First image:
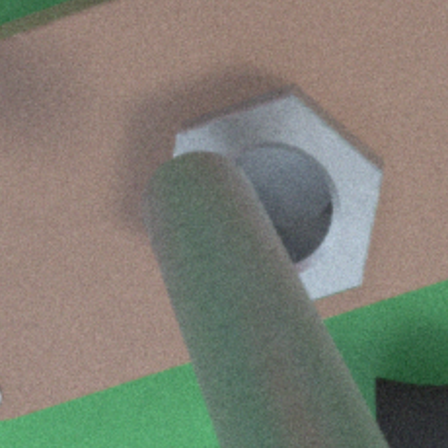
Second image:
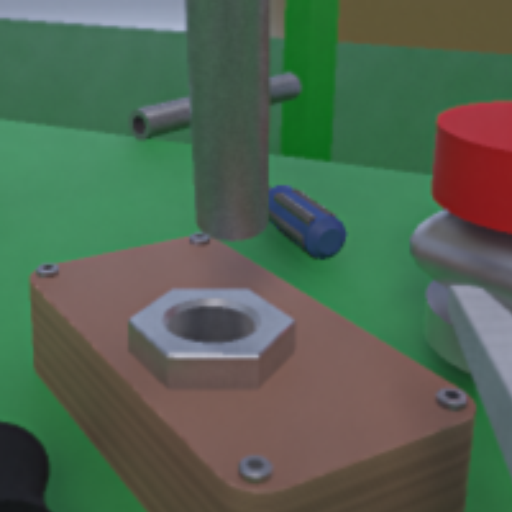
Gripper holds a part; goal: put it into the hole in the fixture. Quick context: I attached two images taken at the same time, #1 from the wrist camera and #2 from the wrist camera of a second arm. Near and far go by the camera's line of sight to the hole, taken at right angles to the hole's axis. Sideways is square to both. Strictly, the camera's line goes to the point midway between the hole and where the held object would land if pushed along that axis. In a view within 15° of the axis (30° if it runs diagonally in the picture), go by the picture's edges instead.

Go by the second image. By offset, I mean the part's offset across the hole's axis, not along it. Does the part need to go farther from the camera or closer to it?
Closer to the camera, by 9.3 mm.
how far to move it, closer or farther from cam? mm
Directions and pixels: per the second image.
closer, 9.3 mm
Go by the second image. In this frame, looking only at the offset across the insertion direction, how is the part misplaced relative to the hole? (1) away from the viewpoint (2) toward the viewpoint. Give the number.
1
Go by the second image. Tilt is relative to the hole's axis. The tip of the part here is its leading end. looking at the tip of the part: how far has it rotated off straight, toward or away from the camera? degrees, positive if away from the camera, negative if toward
+16.2°
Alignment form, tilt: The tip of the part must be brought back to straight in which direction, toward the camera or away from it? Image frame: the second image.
The tip must be brought back 16.2° toward the camera.
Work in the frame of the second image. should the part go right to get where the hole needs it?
no
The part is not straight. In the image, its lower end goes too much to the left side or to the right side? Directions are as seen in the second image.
right
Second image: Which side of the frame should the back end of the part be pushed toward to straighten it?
Right
